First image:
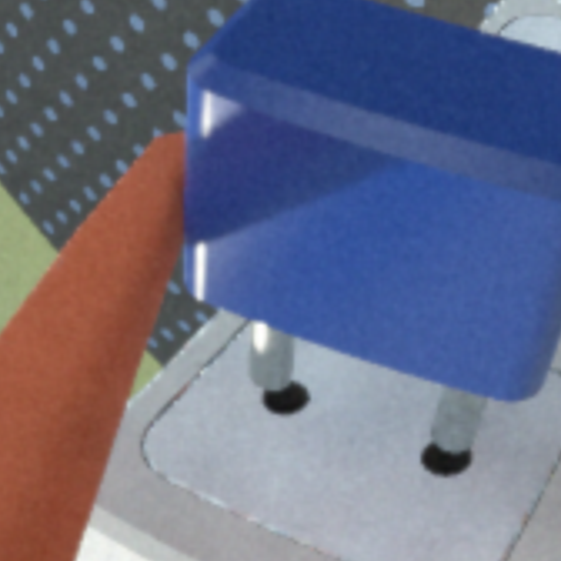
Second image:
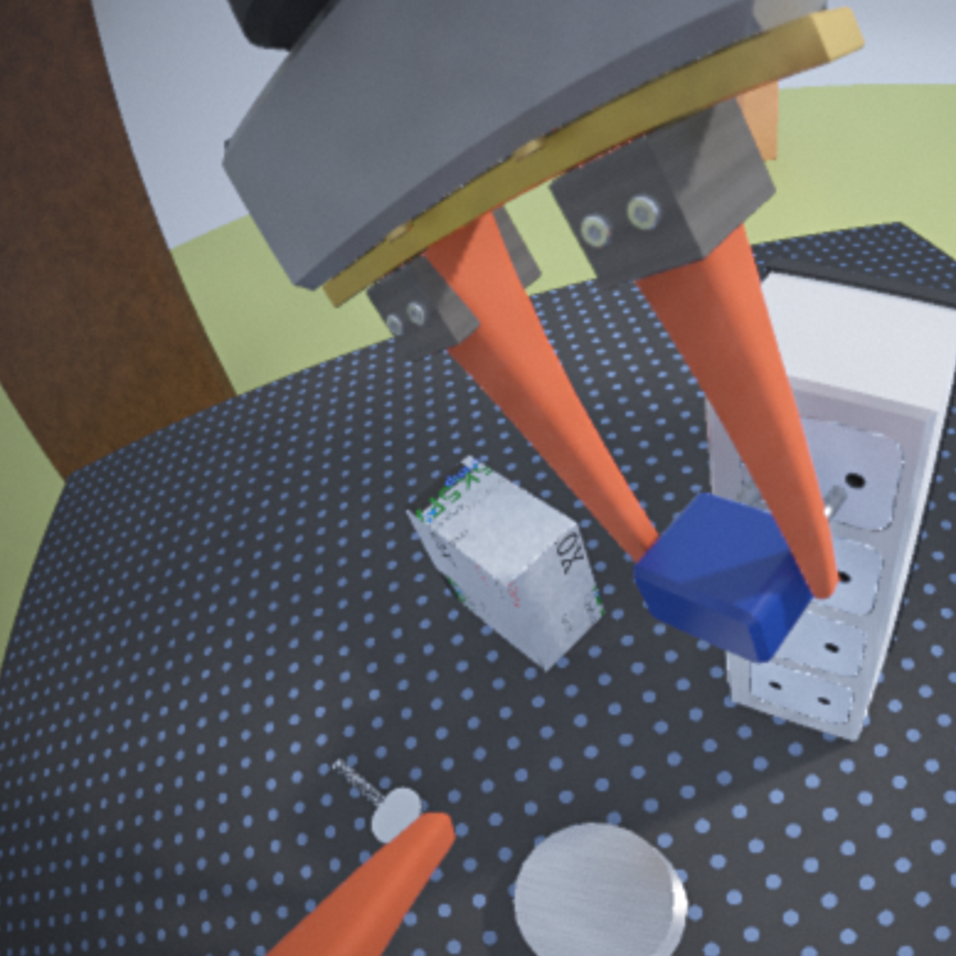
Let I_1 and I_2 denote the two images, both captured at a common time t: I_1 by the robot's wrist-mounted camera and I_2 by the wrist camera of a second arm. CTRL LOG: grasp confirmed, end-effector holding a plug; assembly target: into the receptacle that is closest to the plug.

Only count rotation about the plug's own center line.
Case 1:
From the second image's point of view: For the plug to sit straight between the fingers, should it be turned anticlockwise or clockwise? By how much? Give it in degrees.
14° anticlockwise
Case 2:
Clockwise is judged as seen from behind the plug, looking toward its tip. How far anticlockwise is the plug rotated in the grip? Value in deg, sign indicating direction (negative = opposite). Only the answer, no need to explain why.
-14
